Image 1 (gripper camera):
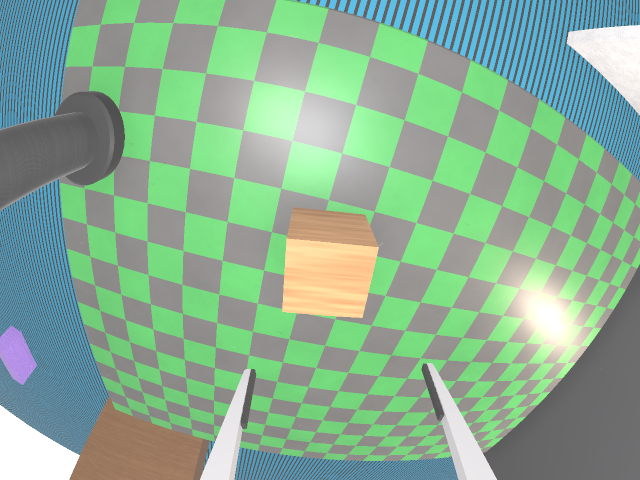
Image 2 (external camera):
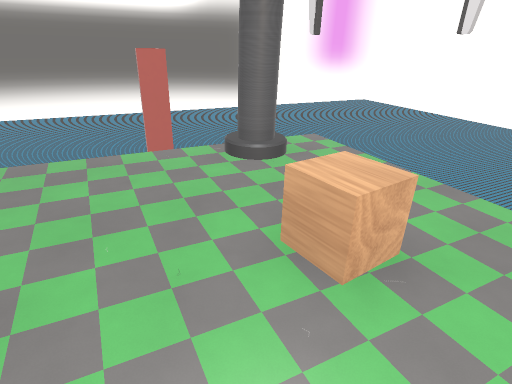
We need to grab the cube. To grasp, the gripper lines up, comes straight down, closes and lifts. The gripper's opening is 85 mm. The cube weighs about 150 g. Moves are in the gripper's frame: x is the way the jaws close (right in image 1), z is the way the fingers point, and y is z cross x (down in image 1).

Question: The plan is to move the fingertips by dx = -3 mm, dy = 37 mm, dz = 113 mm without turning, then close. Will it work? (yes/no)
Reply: no

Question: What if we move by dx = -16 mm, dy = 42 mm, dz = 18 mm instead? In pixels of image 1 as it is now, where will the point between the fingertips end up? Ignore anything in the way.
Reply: [310, 391]

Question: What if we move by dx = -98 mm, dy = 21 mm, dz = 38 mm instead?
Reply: [189, 342]

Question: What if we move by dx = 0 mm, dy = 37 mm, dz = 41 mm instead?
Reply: [334, 360]

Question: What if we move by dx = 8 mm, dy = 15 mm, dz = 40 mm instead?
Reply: [348, 338]

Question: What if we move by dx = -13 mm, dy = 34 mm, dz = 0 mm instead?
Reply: [316, 407]

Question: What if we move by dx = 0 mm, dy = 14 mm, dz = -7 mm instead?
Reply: [340, 398]

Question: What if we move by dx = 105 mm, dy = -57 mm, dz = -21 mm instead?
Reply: [580, 289]

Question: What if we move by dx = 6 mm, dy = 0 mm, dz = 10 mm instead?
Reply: [350, 356]
